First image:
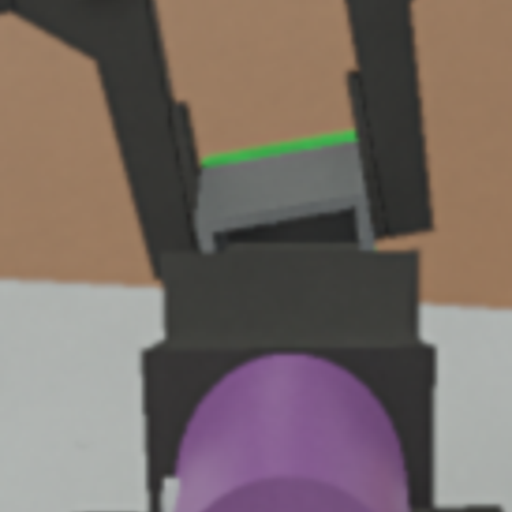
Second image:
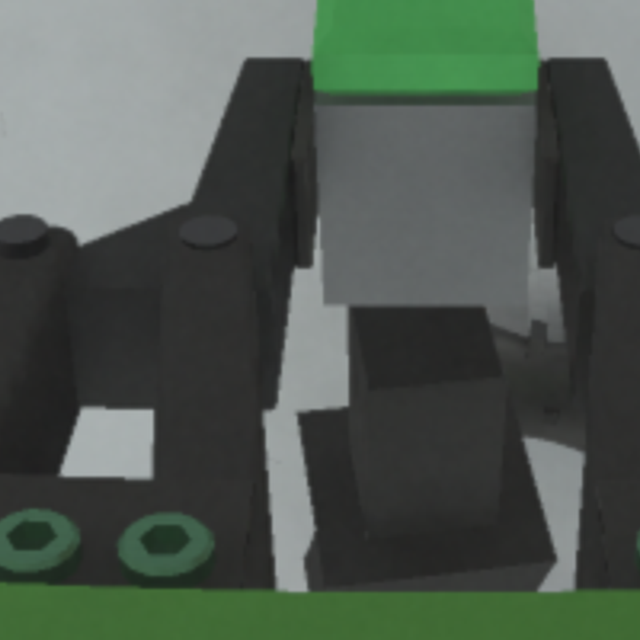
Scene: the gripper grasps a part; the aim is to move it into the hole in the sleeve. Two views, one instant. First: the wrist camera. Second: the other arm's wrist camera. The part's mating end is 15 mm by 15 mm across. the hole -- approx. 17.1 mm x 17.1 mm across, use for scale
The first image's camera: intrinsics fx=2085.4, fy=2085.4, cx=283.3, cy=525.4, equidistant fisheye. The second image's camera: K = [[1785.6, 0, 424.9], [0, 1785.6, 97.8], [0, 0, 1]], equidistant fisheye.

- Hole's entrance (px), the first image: [295, 287]
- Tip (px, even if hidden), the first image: [293, 303]
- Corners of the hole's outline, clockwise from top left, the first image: [211, 233], [354, 208], [378, 341], [239, 365]
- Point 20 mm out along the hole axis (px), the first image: [298, 345]
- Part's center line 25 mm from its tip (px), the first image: [292, 384]
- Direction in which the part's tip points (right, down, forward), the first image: [0.01, -0.43, 0.90]
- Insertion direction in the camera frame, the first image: [-0.01, -0.43, 0.90]
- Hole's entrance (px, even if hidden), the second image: [425, 240]
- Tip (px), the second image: [425, 337]
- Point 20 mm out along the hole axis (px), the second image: [425, 377]
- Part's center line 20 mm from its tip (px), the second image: [422, 463]
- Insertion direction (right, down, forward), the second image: [0.00, -0.82, -0.58]
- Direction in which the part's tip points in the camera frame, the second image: [0.02, -0.81, -0.58]
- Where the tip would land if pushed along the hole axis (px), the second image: [425, 253]
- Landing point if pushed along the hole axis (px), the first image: [292, 271]

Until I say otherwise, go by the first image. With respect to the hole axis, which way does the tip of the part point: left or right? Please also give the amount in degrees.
Right, 1.0°

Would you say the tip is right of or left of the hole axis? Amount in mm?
Left, 0.3 mm

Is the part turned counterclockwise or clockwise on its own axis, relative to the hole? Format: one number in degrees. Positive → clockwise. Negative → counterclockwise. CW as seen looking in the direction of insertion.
9.5

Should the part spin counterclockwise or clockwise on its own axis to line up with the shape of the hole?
Counterclockwise

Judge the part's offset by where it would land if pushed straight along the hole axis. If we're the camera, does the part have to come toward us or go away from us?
away from us

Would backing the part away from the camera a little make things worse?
No
